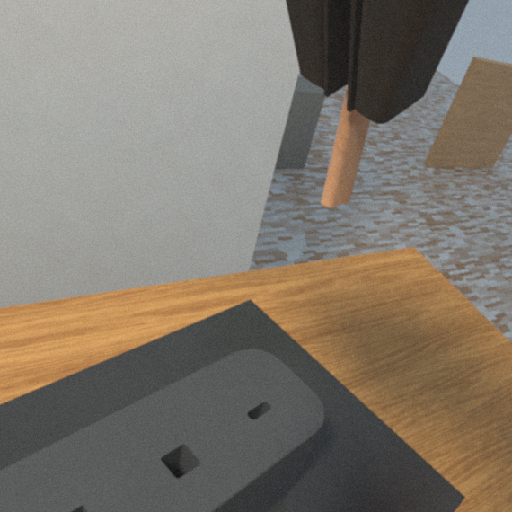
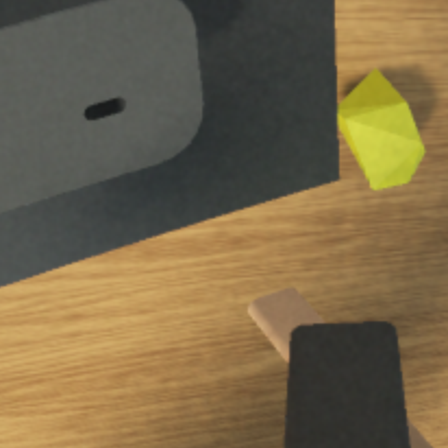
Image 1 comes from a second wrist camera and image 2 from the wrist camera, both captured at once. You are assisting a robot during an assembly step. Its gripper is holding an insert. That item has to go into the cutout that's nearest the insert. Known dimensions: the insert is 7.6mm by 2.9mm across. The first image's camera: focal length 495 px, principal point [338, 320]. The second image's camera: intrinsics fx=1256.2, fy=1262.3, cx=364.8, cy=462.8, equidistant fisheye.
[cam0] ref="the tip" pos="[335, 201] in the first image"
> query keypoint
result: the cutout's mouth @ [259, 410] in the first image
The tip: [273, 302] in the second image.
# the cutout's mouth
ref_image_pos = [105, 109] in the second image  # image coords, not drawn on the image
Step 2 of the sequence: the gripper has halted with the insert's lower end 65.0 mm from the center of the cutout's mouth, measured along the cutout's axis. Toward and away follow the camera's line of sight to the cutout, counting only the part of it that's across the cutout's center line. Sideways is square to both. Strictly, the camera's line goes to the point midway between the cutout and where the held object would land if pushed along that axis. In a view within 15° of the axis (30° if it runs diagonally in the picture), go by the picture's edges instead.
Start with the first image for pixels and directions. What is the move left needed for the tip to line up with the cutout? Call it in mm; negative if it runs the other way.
0

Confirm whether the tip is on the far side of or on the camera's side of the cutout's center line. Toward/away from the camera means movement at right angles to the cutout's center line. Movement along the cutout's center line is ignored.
far side

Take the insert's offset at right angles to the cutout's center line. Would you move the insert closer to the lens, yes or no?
Yes

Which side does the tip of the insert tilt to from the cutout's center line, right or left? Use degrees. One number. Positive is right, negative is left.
5

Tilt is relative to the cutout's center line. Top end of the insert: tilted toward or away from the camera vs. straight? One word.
away
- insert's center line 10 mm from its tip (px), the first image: [347, 153]
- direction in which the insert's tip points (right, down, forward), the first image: [-0.23, 0.78, 0.59]
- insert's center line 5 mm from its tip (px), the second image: [288, 319]
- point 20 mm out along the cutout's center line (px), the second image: [141, 163]
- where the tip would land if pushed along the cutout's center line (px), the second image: [125, 92]
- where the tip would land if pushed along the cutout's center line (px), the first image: [265, 398]
